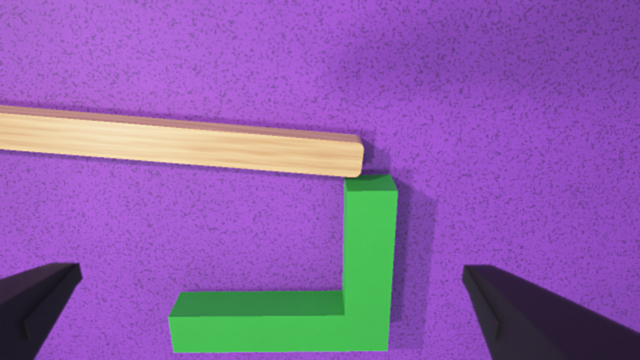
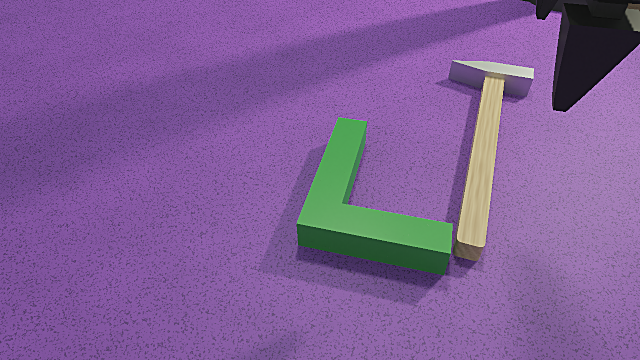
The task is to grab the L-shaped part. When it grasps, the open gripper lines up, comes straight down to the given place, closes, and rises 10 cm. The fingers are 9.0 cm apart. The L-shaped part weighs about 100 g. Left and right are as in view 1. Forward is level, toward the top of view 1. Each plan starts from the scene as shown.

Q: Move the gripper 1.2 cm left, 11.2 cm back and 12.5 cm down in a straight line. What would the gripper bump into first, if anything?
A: The L-shaped part

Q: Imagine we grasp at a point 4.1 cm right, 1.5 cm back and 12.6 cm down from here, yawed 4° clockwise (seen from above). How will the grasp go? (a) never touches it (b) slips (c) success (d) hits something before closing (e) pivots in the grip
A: d

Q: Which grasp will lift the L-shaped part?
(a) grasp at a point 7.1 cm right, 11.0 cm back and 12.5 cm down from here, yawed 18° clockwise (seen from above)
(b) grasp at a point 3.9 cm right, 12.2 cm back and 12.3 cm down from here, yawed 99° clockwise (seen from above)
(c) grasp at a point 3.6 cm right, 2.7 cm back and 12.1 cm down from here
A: (c)
